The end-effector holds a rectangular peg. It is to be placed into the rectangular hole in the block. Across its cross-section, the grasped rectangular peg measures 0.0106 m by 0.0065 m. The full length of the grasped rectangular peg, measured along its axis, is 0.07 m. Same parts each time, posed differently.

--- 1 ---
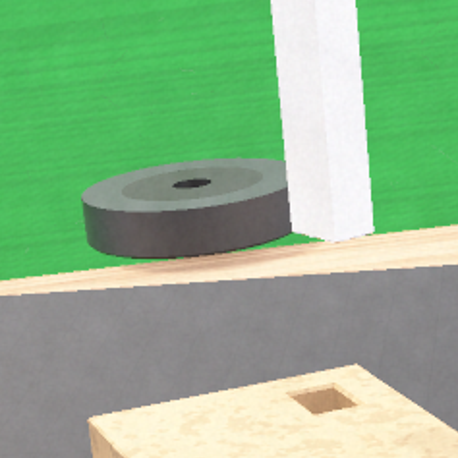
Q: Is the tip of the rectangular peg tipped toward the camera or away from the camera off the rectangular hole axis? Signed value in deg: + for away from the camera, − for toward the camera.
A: 0

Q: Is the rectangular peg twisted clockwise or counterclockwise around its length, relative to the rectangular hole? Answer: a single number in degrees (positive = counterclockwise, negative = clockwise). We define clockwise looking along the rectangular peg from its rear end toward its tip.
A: 14
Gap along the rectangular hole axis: 24 mm

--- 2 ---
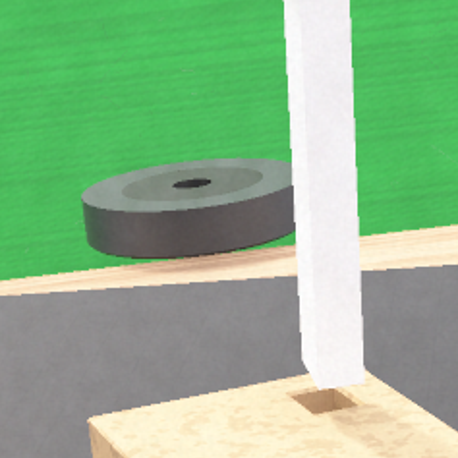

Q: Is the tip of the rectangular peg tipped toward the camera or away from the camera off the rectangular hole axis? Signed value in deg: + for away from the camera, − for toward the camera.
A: 6

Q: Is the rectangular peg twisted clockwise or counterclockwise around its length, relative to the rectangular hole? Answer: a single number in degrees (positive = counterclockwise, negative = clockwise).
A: -9
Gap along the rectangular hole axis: 5 mm

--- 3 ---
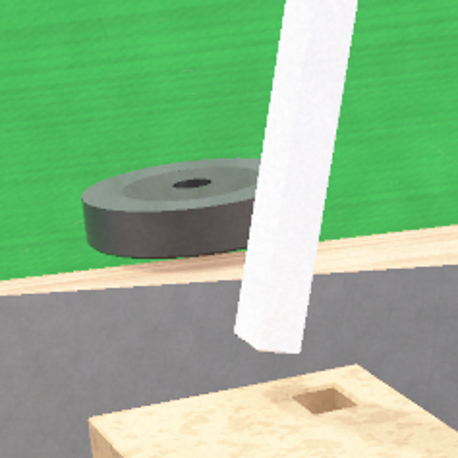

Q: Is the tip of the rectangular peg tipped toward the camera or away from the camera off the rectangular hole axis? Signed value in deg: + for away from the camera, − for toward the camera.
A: -5

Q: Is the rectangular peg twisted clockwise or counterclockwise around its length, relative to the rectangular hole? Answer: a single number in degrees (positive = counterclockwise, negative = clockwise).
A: 0
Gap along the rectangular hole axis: 6 mm

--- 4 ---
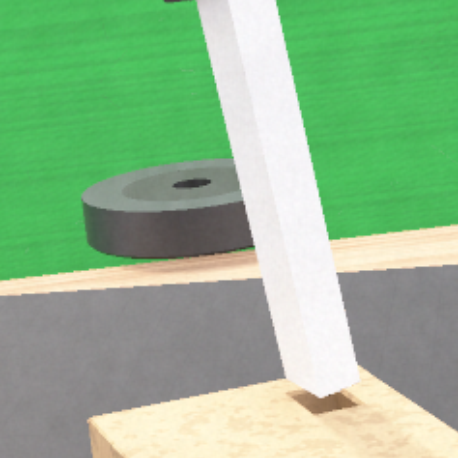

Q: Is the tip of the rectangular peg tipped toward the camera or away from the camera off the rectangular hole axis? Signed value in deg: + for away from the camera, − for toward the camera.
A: 5

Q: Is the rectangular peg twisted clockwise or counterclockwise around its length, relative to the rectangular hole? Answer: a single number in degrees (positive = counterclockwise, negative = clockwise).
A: 7
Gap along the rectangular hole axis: 3 mm
